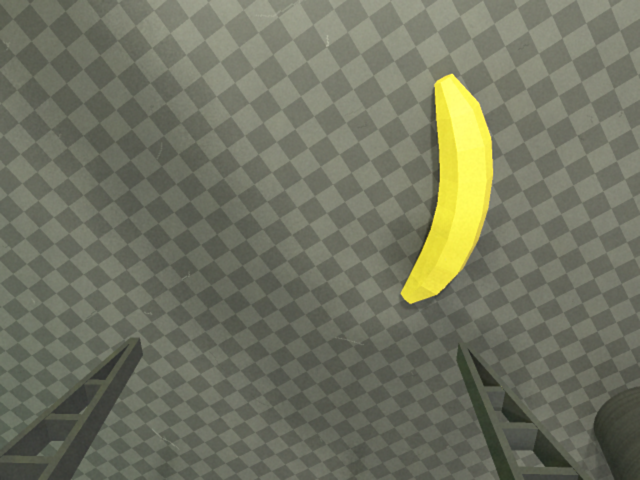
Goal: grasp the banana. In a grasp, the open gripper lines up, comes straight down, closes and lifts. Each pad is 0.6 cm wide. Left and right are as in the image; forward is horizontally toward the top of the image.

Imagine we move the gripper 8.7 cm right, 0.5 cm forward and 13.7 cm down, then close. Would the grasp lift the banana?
Yes

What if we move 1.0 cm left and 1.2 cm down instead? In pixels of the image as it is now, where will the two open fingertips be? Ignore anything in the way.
[124, 324] and [417, 328]

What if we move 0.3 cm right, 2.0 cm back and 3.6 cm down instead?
[190, 334] and [437, 337]

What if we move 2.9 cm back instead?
[154, 418] and [447, 424]

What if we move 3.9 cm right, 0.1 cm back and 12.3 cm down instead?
[297, 212] and [476, 213]

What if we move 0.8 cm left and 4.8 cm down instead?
[166, 274] and [409, 277]

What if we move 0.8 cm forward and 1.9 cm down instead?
[158, 293] and [446, 296]

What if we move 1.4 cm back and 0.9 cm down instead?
[157, 366] and [446, 370]

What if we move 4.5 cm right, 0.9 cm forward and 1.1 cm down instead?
[291, 305] and [598, 309]
